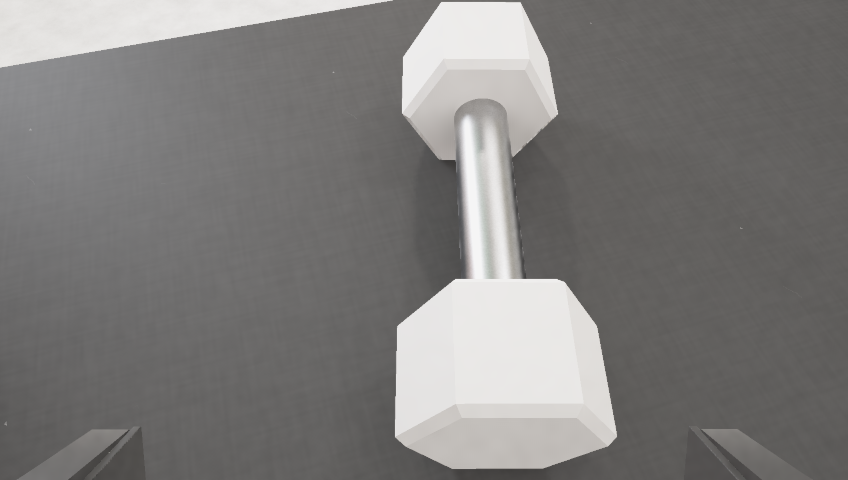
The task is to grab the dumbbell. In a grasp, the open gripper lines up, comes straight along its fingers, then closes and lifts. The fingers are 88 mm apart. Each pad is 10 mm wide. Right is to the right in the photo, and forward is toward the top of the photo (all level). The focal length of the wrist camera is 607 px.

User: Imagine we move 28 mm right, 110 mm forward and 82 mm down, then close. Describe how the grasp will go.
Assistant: It slips out of the fingers as they lift.

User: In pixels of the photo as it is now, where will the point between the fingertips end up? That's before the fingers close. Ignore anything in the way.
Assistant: (493, 214)

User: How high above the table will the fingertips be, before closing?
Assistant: 41 mm
